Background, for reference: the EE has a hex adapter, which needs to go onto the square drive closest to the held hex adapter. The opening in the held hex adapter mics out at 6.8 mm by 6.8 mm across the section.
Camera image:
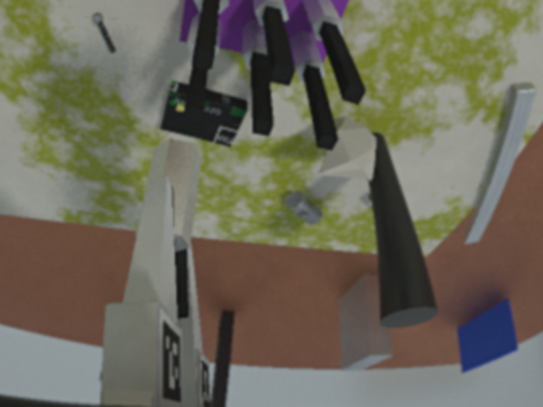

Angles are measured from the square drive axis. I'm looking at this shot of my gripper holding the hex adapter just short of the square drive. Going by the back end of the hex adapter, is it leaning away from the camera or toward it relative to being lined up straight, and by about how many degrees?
Away from the camera, 6°
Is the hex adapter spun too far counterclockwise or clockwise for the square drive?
Clockwise
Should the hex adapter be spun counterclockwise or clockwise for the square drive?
Counterclockwise
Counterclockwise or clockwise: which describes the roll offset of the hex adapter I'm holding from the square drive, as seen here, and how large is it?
Clockwise, 7°.
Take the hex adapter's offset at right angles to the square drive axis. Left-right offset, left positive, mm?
2.5 mm
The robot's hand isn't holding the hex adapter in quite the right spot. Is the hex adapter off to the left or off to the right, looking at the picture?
It's off to the left.
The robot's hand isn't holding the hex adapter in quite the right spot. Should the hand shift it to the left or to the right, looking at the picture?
It should shift it to the right.
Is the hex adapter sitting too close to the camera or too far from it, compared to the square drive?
Too close
